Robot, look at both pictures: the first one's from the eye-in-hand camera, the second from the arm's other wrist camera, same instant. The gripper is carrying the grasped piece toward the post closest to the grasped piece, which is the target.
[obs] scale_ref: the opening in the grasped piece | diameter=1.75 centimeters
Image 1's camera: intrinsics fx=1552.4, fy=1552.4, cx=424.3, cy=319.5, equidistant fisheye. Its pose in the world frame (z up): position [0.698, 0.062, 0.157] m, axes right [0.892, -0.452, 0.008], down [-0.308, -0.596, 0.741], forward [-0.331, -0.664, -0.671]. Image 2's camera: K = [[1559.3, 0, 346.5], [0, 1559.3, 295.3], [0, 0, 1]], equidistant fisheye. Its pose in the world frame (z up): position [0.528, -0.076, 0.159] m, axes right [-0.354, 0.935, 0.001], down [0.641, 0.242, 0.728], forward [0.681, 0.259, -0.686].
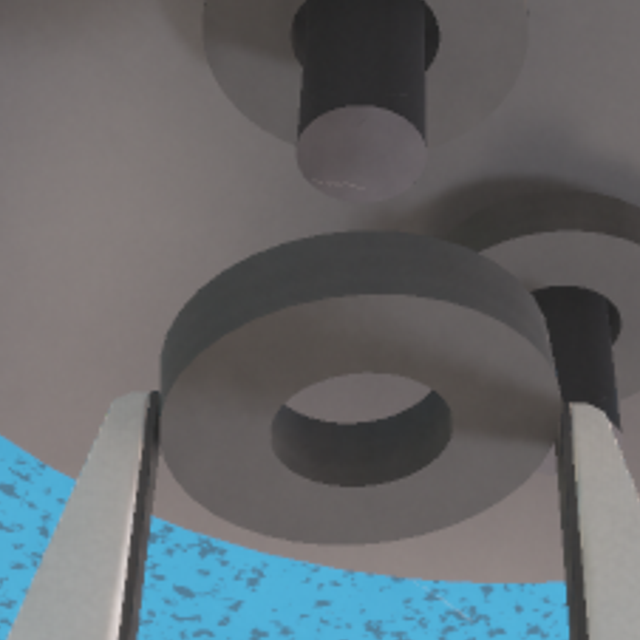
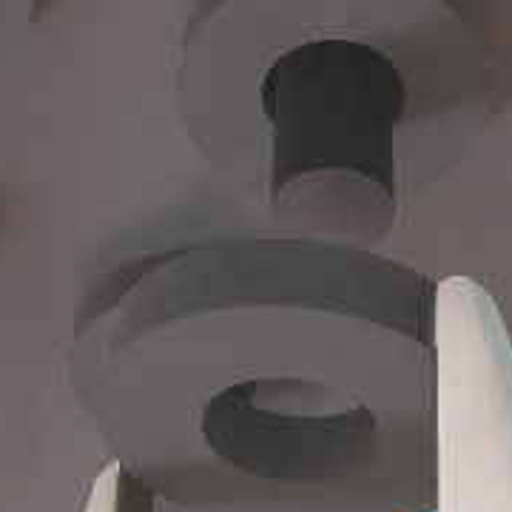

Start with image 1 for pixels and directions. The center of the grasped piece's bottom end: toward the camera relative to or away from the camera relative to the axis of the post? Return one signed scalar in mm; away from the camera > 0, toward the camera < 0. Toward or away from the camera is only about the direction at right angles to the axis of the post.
+5

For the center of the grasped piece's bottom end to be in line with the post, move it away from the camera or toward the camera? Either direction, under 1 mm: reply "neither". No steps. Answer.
Toward
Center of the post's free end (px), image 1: [361, 155]
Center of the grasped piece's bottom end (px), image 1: [355, 367]
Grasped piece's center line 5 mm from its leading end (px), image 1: [359, 407]
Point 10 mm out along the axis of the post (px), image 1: [359, 220]
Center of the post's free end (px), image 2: [332, 214]
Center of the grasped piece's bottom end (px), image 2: [299, 365]
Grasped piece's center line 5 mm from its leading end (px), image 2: [294, 406]
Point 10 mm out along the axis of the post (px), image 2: [332, 278]
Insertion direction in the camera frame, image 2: [0.00, -0.73, 0.69]
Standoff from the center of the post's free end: 26 mm
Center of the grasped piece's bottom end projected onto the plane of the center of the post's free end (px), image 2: [303, 189]
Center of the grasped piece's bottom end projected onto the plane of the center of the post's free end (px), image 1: [360, 188]
